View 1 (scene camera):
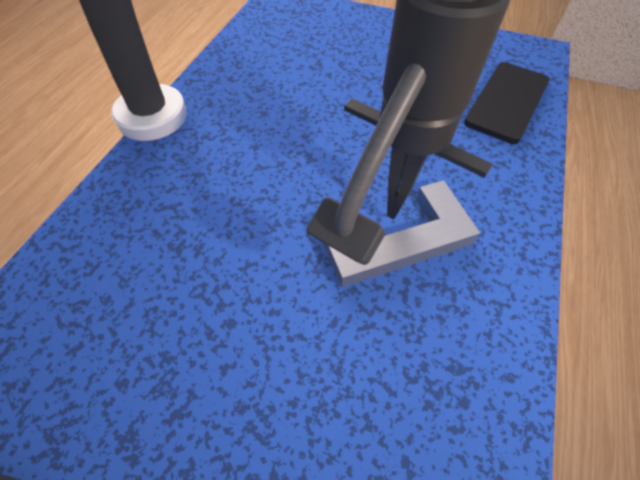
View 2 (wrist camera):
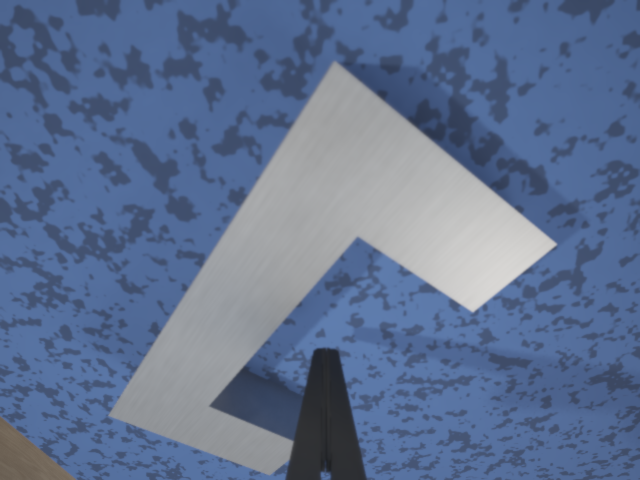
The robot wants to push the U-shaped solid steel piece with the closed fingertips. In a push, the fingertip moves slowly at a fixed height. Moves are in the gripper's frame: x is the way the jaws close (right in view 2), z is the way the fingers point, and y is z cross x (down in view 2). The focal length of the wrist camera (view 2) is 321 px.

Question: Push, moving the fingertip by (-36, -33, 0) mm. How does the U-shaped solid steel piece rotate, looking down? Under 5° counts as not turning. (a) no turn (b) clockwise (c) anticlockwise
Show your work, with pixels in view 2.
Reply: The push goes from (325, 353) to (215, 275).
In view 2, it goes mostly left.
The center of mass is at (272, 312). Projected to the push's height, it's at (271, 318).
The push's line passes through the center of mass.
Pushing left, through the center of mass, slides it with almost no turn.
Answer: a

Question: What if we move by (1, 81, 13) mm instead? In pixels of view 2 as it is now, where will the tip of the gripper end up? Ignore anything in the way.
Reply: (321, 442)

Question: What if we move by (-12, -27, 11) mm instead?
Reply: (293, 273)

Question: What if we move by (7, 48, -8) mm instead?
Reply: (338, 449)

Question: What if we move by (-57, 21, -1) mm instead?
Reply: (180, 388)
